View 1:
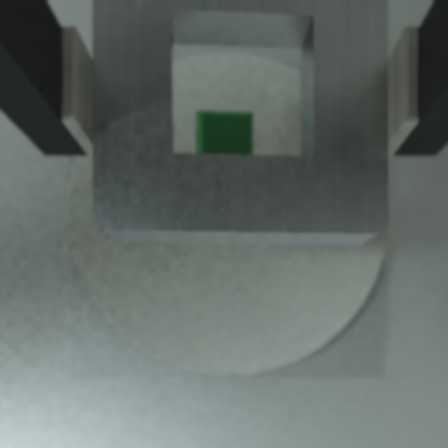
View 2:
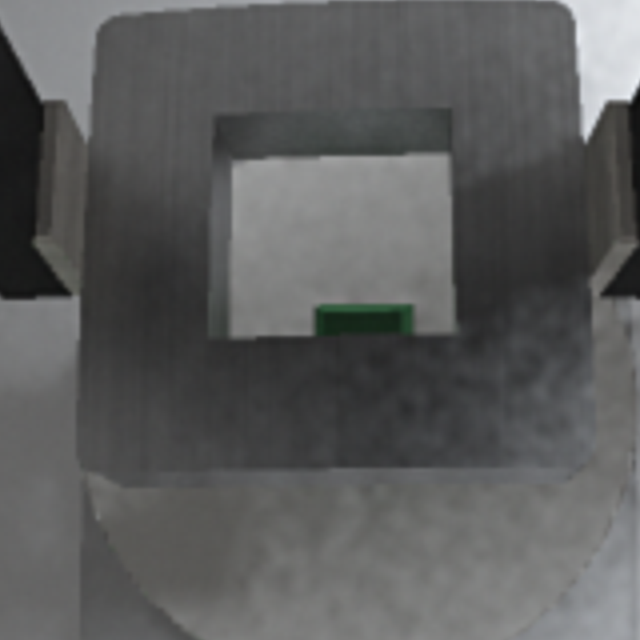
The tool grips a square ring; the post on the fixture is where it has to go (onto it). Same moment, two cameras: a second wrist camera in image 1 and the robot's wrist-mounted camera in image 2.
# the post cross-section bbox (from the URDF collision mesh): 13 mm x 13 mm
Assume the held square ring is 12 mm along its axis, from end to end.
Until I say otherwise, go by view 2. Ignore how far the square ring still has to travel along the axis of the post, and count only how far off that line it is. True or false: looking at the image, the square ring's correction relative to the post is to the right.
True
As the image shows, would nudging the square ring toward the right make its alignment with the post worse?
No
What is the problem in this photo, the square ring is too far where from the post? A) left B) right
A
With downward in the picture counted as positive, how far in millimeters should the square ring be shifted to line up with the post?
+3.8 mm
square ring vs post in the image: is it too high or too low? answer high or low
high
